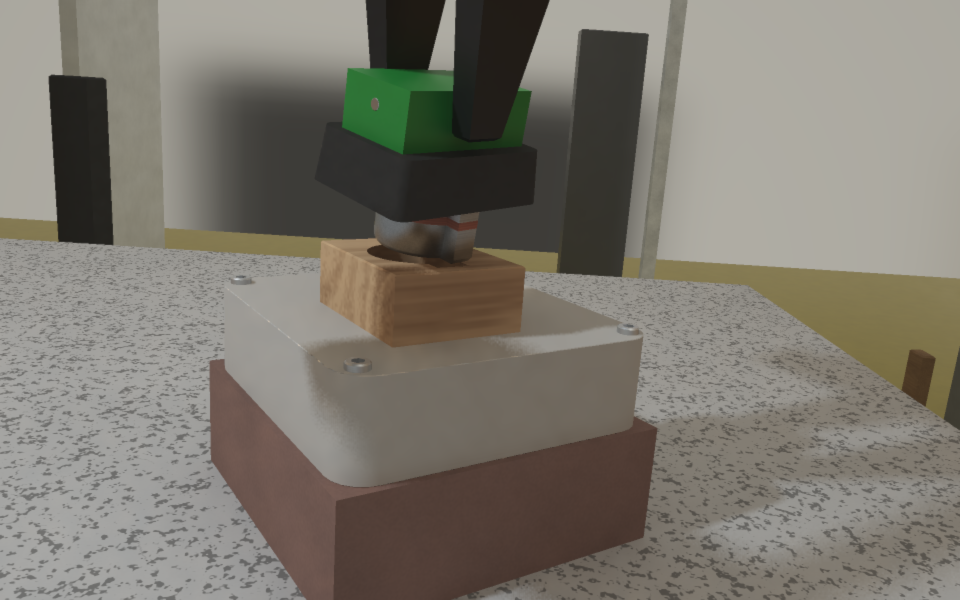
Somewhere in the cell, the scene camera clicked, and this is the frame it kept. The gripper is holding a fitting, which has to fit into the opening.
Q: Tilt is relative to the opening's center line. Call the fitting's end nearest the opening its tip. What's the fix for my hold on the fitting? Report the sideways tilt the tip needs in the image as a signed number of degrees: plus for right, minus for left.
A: 4.9°

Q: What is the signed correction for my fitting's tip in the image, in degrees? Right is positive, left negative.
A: 4.9°

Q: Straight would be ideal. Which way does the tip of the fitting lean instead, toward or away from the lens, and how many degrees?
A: Away from the lens, 10.0°

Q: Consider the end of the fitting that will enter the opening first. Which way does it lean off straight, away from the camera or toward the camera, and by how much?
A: Away from the camera, 10.0°

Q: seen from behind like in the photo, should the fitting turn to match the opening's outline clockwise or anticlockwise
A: clockwise

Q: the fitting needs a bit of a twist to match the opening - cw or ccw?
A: cw
